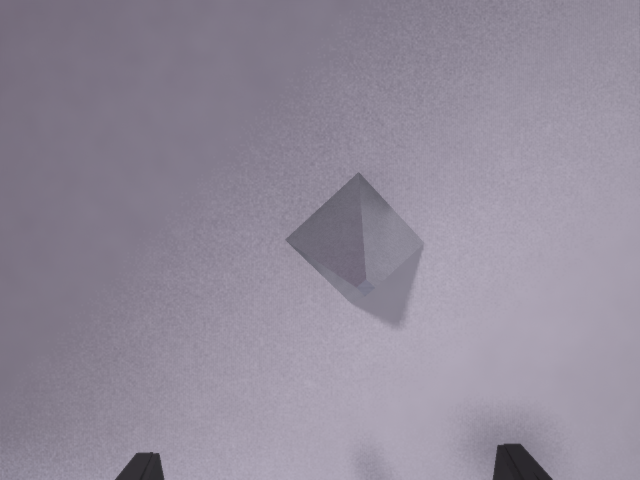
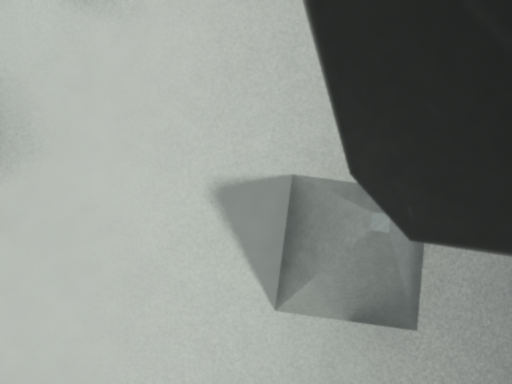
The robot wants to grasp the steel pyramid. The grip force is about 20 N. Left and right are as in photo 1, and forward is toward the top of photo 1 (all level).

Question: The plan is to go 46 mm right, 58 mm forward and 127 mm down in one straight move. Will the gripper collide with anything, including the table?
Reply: No.
